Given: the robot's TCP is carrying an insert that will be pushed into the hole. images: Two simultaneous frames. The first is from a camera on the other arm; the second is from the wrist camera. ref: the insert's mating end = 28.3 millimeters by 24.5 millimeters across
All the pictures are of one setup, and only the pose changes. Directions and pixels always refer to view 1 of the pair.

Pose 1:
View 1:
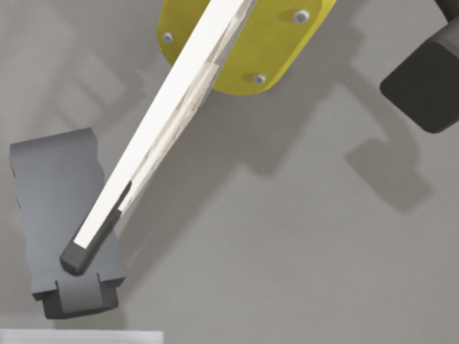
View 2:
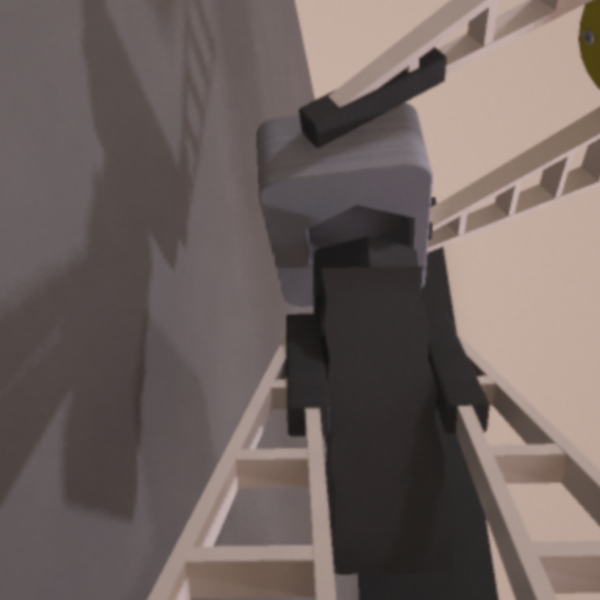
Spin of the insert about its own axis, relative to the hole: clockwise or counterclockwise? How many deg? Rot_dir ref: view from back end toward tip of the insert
6° clockwise
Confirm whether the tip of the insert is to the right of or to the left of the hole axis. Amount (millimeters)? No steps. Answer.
2.1 mm right
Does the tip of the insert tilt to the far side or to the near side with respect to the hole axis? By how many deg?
2° to the near side

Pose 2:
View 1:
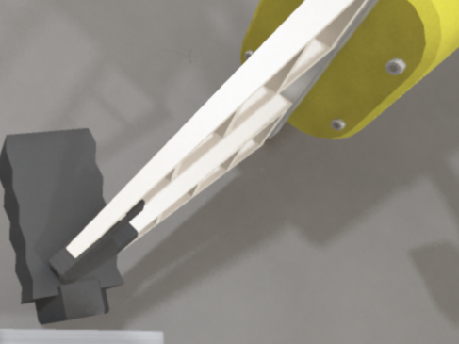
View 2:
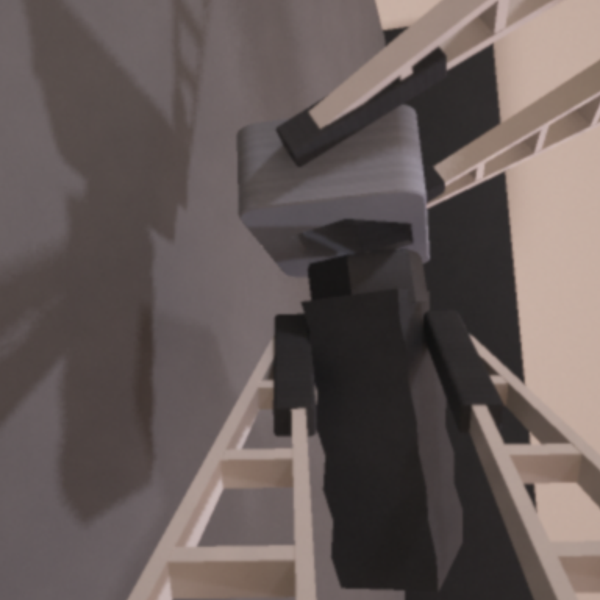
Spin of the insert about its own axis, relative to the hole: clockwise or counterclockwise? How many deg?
12° counterclockwise
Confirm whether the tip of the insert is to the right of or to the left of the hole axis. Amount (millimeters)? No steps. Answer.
0.6 mm left
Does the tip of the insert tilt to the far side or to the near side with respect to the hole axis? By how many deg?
3° to the far side

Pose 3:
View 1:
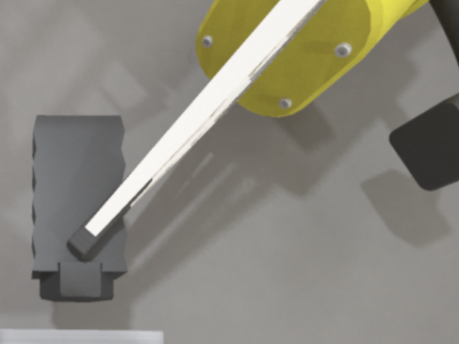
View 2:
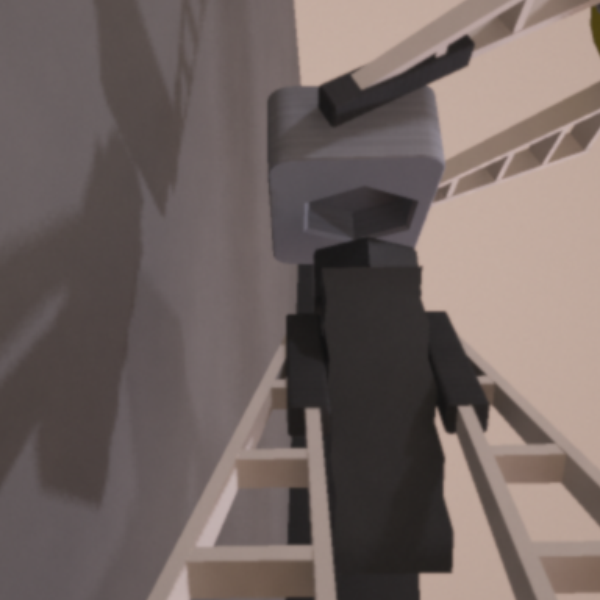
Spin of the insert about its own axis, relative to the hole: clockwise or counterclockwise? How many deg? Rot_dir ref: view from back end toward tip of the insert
0°
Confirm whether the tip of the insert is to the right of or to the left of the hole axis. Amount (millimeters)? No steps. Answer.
0.0 mm
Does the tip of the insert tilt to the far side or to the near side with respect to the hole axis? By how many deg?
0°

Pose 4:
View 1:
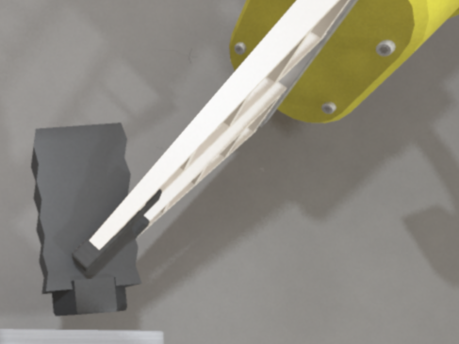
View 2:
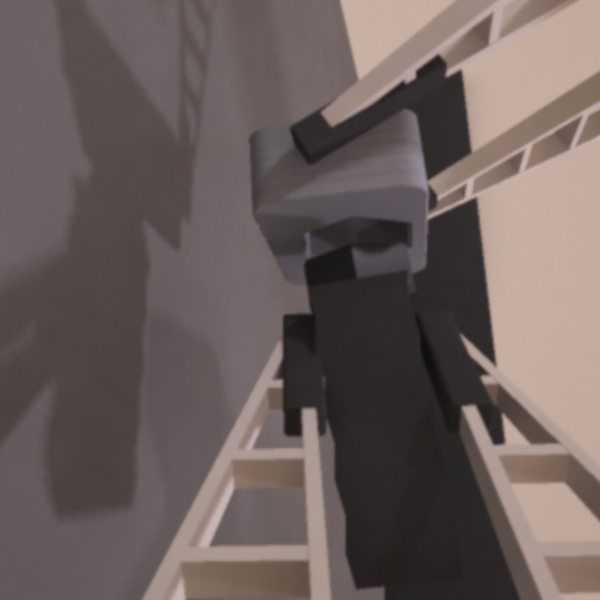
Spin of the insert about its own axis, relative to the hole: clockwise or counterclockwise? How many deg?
2° counterclockwise
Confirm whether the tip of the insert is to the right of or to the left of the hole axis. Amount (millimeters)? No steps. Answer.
5.3 mm right
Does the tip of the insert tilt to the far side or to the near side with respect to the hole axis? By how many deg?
4° to the far side

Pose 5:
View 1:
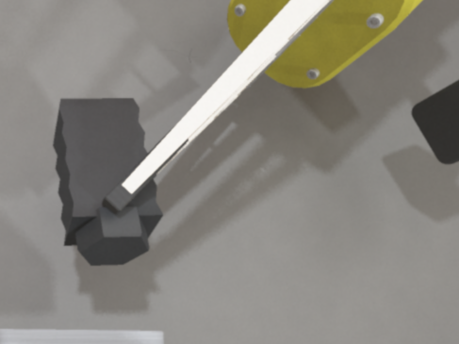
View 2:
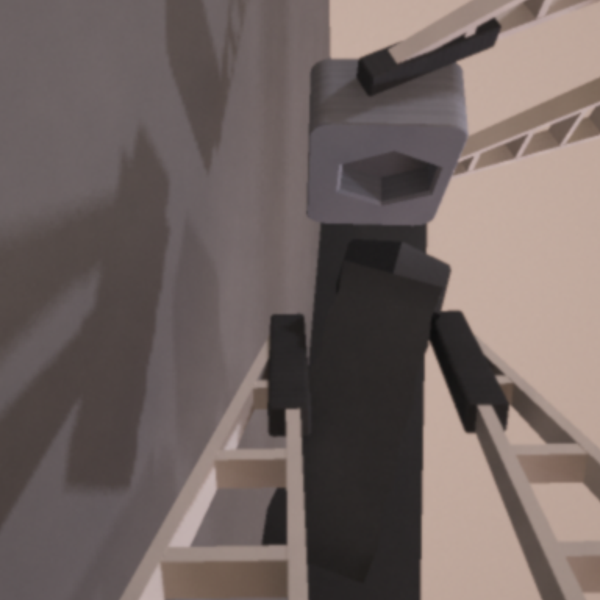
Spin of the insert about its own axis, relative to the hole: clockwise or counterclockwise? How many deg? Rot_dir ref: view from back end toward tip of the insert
4° counterclockwise
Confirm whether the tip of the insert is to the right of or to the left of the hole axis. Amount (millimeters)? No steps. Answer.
14.4 mm right
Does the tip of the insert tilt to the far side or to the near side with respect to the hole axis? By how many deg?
15° to the near side
